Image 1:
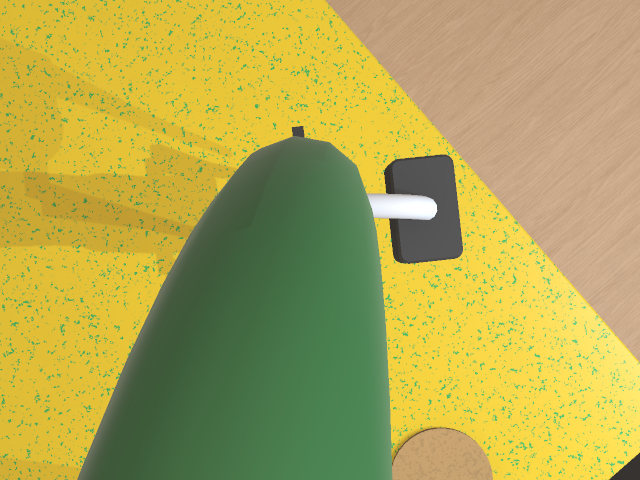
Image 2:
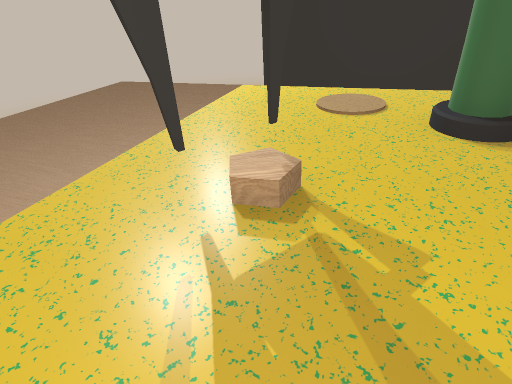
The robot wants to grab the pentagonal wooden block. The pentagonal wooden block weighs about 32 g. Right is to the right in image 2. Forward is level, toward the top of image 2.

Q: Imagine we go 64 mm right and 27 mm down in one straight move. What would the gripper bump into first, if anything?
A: The pentagonal wooden block
